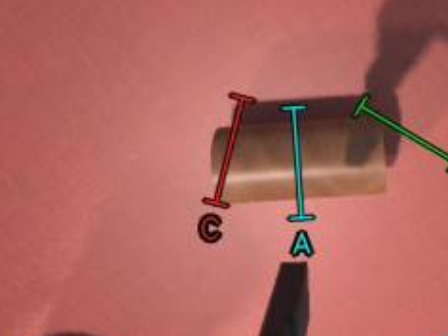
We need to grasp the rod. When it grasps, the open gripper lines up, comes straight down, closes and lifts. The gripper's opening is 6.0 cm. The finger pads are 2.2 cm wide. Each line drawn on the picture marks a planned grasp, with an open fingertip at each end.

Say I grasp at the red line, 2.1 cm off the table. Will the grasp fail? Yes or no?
No
